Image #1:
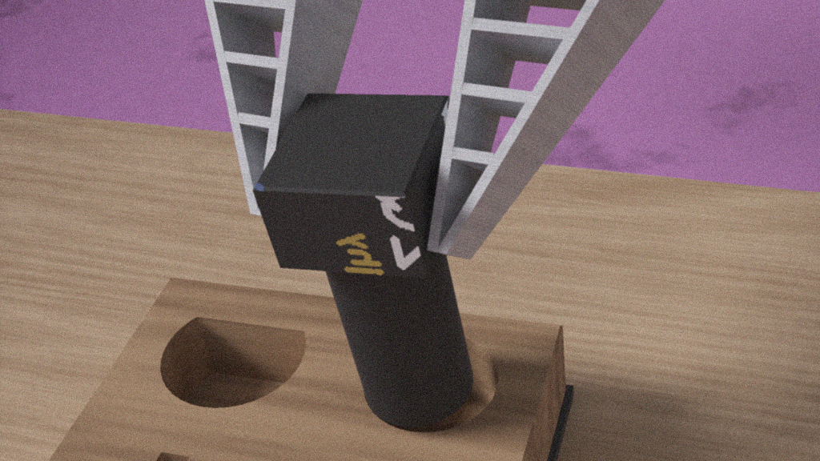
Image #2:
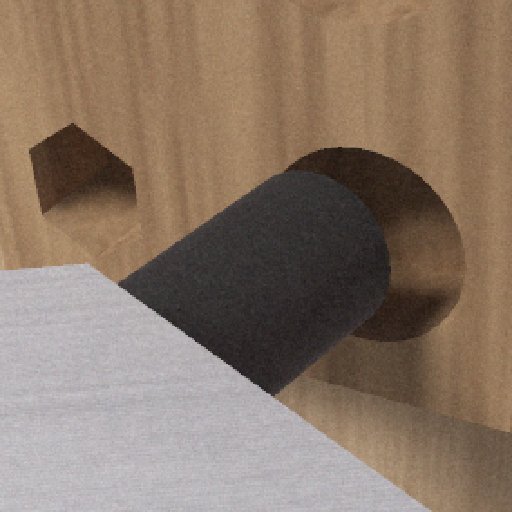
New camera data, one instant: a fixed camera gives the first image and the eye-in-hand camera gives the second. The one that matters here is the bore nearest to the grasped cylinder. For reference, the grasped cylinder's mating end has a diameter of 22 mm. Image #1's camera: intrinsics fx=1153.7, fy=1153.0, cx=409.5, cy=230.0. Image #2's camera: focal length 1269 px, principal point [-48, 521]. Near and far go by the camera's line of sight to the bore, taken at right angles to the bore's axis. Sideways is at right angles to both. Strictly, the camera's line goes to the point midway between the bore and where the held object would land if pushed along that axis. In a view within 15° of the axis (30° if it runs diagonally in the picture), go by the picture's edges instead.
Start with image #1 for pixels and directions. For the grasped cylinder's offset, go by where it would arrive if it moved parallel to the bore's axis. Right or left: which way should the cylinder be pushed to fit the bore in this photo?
It should be pushed to the right.
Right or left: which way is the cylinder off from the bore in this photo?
It's off to the left.
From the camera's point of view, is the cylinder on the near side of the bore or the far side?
The near side.
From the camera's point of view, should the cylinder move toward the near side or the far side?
Toward the far side.
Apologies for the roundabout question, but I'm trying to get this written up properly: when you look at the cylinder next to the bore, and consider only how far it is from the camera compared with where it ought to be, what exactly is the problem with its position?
It's too close to the camera
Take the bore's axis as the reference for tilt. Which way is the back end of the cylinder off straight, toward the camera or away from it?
Toward the camera, by 2°.
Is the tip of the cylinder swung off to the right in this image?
Yes.
